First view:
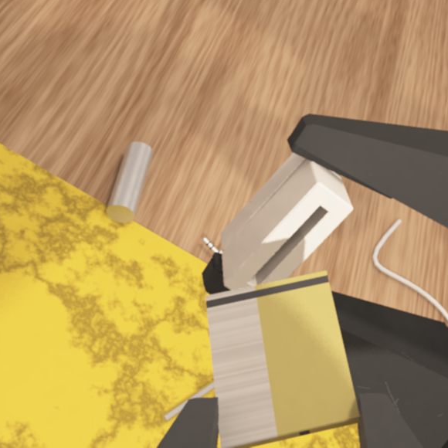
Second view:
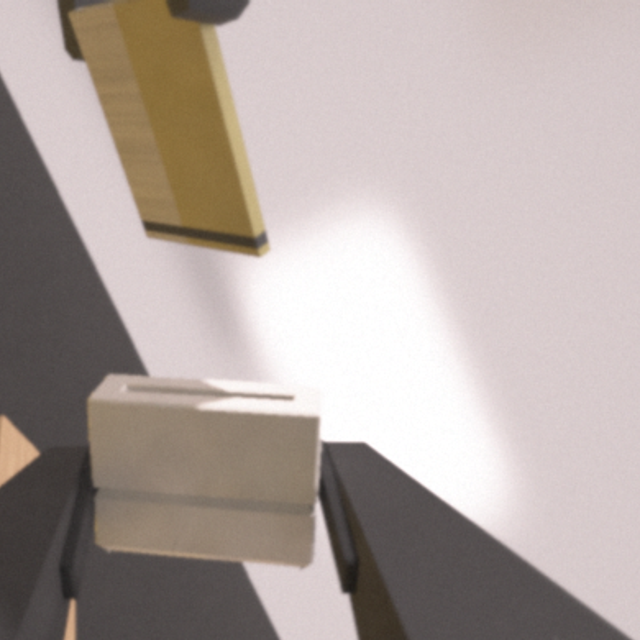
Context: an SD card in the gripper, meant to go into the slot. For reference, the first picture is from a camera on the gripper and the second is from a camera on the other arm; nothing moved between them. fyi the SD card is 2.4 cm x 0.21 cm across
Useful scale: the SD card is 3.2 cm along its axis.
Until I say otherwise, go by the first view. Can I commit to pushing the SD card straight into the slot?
Not yet. Swing the SD card's back end 20.7° toward the camera, pivoting on its leading end. Twist it 38.5° counterclockwise, as seen from its back end. Move the SD card 6 mm right and 4 mm away from the camera. Then guide it straight in.

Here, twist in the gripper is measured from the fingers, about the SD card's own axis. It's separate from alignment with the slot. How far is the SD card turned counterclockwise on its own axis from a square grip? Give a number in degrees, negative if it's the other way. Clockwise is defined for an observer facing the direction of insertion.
+7.9
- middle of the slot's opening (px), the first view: [288, 247]
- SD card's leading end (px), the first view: [266, 285]
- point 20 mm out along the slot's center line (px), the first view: [298, 298]
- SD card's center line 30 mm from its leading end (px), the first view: [289, 425]
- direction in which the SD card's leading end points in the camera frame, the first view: [-0.20, -0.74, 0.64]
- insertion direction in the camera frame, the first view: [-0.18, -0.46, 0.87]
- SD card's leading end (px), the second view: [204, 244]
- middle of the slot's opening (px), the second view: [207, 392]
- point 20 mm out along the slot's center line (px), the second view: [207, 251]
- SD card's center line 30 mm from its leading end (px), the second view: [135, 17]
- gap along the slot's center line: 20 mm
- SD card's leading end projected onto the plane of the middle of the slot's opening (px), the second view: [204, 375]
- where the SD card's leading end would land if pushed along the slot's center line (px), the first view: [259, 236]
